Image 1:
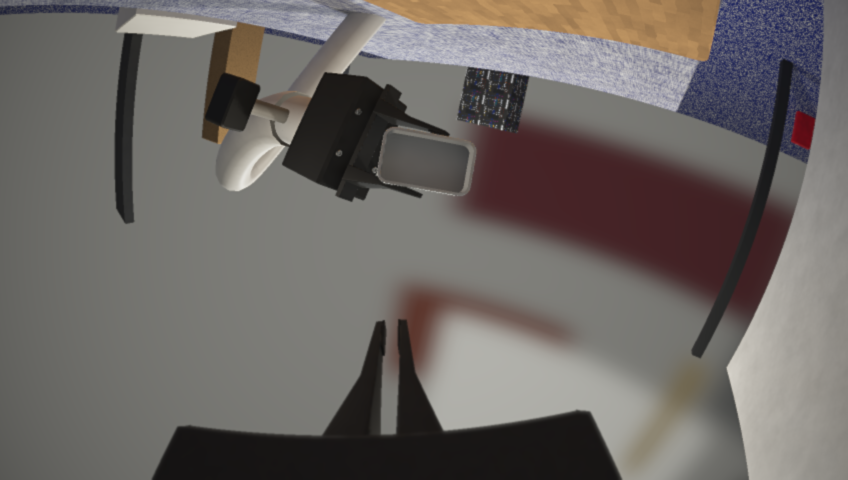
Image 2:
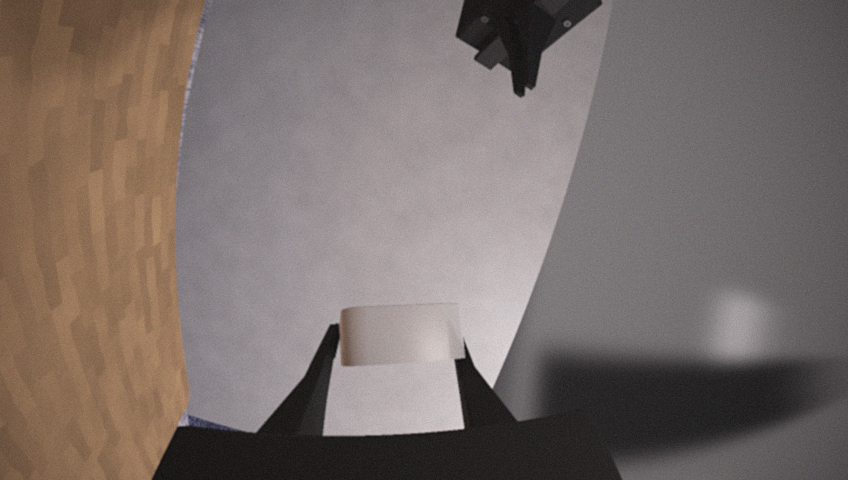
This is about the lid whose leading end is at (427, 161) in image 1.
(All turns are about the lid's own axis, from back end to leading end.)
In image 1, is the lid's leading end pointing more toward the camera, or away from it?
toward
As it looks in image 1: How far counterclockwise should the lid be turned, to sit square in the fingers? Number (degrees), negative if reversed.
-14
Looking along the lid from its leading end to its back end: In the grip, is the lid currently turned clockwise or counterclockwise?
counterclockwise
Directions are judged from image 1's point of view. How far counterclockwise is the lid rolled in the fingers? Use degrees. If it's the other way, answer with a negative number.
14
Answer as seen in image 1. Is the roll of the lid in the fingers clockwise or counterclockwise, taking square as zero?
counterclockwise
